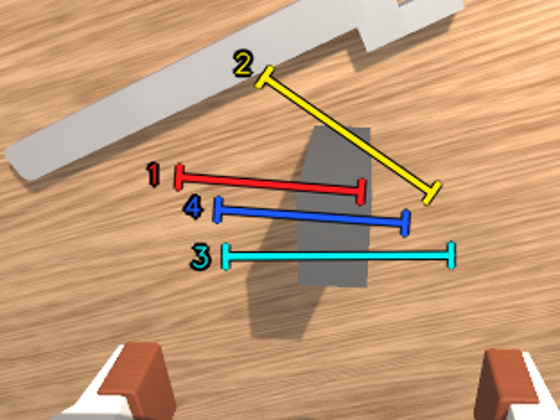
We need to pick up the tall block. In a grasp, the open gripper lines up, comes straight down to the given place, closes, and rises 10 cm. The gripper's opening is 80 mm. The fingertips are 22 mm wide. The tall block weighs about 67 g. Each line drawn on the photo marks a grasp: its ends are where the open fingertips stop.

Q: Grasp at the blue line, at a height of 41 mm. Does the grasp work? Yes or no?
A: Yes
